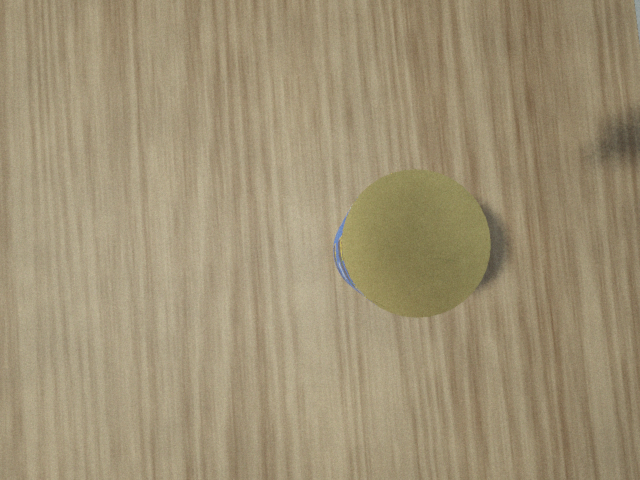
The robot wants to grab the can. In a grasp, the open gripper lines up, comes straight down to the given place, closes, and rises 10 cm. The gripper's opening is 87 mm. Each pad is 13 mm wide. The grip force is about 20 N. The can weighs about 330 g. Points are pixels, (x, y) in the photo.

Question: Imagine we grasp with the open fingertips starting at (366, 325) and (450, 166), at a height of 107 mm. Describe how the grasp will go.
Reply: It's held firmly, and lifts cleanly.
